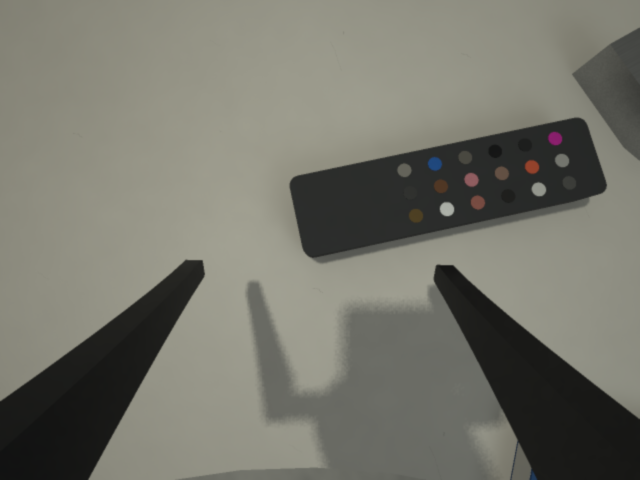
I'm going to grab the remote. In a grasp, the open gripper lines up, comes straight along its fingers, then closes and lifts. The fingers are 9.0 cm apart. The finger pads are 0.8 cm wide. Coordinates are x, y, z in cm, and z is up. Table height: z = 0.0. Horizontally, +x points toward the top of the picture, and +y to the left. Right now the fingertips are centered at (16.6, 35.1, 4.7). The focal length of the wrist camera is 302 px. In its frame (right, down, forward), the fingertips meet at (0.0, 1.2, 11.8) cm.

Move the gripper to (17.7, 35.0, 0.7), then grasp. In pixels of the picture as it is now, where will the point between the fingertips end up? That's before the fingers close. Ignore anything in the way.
(321, 249)

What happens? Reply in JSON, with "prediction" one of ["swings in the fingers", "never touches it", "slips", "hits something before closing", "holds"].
{"prediction": "slips"}

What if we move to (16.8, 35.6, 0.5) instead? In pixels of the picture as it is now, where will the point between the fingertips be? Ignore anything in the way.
(310, 266)

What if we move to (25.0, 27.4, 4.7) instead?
(503, 69)
